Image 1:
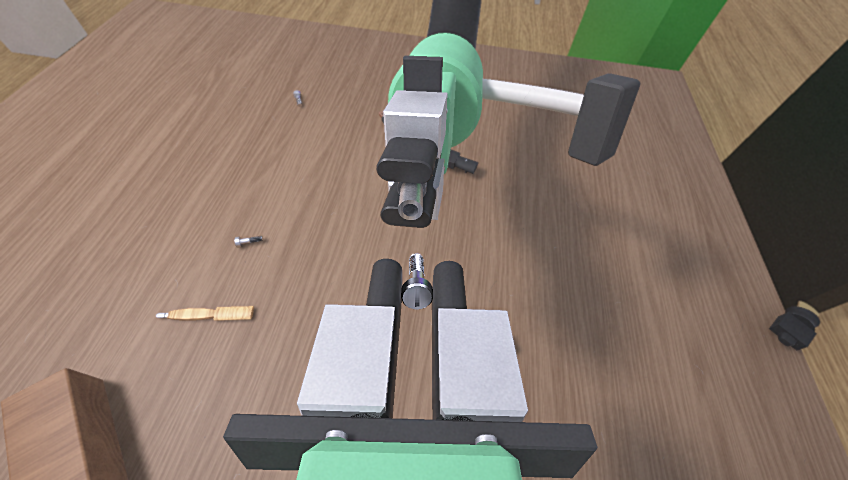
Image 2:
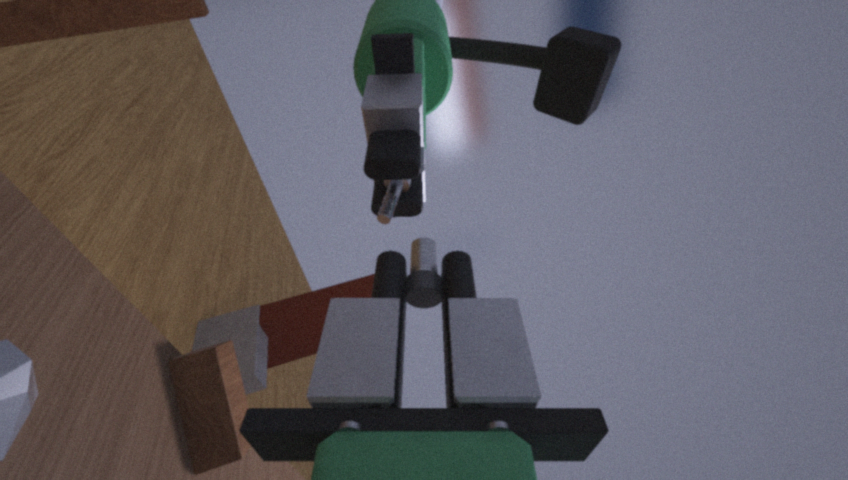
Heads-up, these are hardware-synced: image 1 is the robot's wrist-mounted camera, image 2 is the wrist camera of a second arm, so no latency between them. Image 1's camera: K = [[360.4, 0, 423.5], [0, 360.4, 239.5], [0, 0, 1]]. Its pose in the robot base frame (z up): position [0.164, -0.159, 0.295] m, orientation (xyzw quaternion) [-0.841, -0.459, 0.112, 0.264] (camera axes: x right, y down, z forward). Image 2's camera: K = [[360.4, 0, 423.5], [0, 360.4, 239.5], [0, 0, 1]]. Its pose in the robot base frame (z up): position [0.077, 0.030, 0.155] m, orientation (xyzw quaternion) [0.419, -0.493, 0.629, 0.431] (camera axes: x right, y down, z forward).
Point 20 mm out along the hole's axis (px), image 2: (423, 210)
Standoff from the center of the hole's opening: 12 mm
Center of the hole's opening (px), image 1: (410, 210)
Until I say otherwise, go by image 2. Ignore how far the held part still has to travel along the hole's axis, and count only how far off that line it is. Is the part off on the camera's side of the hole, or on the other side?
the camera's side
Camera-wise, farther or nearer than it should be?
Nearer
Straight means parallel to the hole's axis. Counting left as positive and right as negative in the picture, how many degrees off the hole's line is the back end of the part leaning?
-11.0°
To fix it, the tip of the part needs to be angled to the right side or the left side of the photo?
It needs to be angled to the right side.
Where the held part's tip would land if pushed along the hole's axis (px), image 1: (417, 241)
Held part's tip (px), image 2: (383, 219)
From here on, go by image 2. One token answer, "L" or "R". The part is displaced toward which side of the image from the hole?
L
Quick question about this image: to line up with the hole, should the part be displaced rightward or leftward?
It should be displaced rightward.
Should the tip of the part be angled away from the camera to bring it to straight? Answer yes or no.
no
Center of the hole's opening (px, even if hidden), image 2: (423, 246)
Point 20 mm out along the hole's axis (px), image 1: (408, 241)
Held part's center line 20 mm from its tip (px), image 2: (395, 186)
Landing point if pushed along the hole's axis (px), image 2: (381, 241)
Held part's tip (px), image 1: (416, 259)
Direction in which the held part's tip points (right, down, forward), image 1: [-0.03, -0.47, 0.88]
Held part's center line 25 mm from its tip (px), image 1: (417, 295)
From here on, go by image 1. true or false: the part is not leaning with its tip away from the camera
false
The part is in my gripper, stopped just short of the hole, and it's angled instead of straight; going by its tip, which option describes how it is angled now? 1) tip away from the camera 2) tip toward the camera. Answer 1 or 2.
1
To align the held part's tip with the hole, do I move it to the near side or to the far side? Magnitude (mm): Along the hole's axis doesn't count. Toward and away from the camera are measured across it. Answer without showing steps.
Near side, 16 mm
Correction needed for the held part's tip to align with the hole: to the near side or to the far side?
Near side
